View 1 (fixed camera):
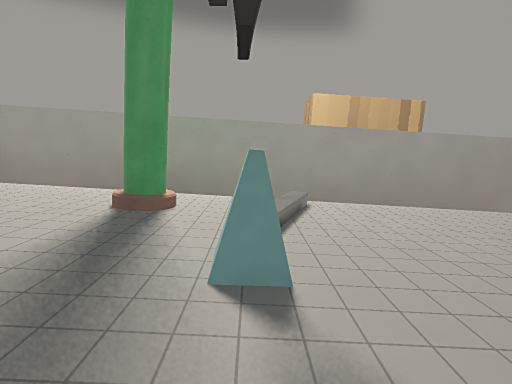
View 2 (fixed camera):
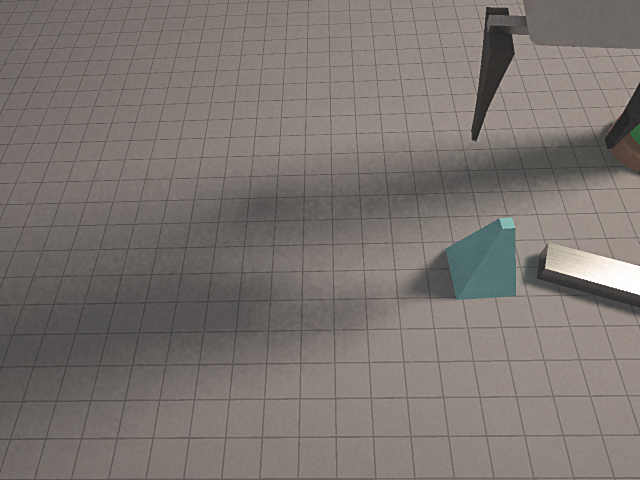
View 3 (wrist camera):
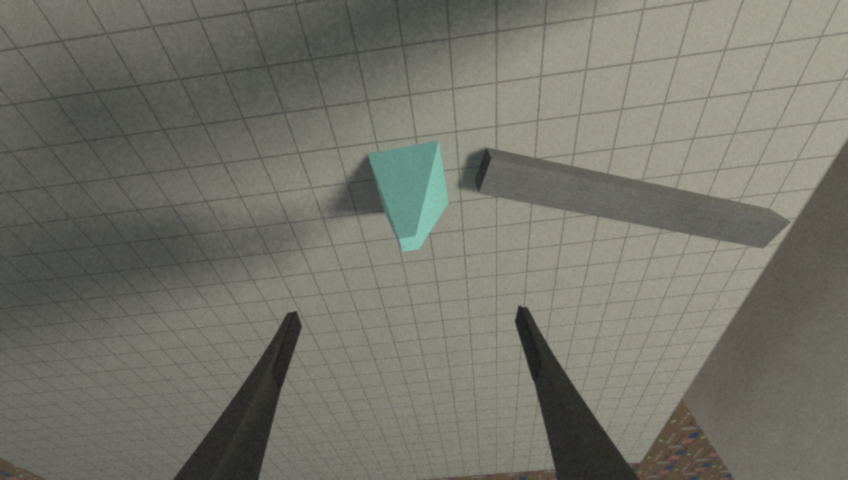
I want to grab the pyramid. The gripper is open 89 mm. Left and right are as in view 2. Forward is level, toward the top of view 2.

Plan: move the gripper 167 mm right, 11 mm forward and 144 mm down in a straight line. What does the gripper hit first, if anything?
Nothing
